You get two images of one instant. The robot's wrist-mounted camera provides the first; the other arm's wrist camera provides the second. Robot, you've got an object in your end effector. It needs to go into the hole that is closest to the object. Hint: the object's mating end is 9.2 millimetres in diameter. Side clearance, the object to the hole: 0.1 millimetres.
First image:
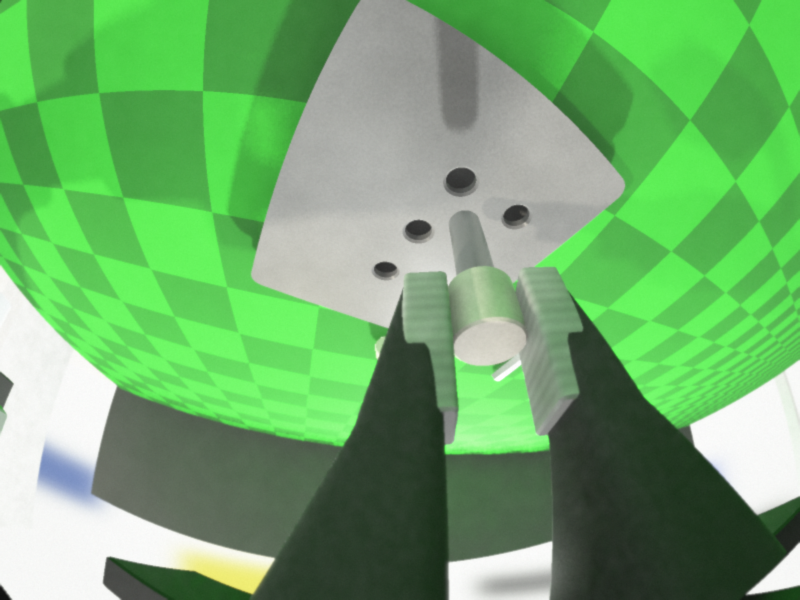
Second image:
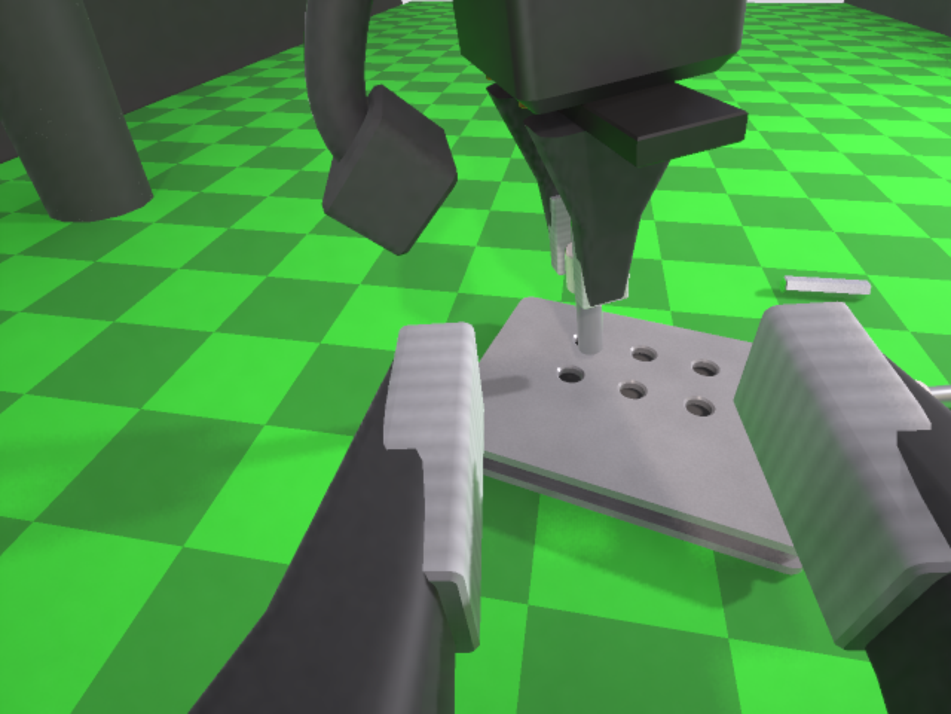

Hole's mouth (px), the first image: x=461, y=182
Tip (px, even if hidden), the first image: x=464, y=222
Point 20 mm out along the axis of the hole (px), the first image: x=470, y=223
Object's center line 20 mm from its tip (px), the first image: x=474, y=265
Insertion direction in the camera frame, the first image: [0.02, -0.79, 0.61]
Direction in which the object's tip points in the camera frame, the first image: [0.02, -0.69, 0.72]
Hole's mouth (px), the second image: x=570, y=373
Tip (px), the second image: x=590, y=348
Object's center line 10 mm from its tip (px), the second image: x=589, y=328
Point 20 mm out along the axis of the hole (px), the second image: x=575, y=332
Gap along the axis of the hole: 11.2 mm
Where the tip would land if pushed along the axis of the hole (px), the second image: x=587, y=371
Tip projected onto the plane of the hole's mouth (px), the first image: x=459, y=200
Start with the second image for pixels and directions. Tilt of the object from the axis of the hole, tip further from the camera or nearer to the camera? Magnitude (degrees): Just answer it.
Further, 3.5 degrees
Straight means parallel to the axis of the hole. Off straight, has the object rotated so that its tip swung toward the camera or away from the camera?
Away from the camera
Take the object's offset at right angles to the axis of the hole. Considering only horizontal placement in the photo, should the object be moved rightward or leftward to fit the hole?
It should be moved leftward.
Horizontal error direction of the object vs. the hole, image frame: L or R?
R
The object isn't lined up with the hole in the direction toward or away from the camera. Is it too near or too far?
Too far
